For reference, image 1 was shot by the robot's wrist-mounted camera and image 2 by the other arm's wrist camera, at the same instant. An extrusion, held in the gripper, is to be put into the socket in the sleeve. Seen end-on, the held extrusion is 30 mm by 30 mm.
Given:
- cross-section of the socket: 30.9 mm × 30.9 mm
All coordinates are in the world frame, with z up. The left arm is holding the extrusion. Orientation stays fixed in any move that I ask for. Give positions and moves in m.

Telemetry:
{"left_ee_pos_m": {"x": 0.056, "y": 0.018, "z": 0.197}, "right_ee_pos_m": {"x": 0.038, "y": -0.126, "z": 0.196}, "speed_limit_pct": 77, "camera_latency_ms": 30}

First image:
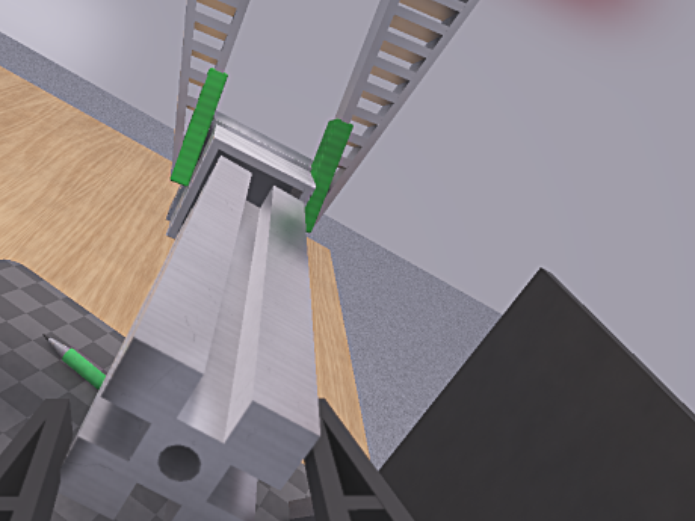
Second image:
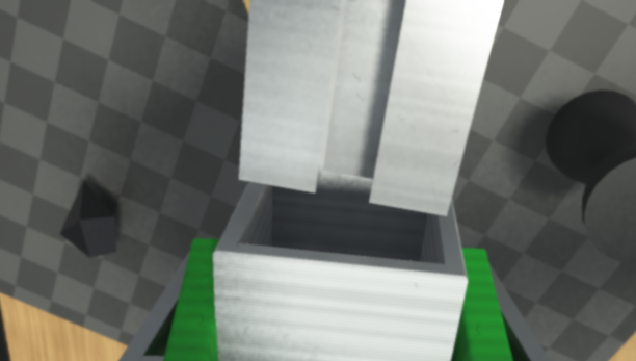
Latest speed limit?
77%
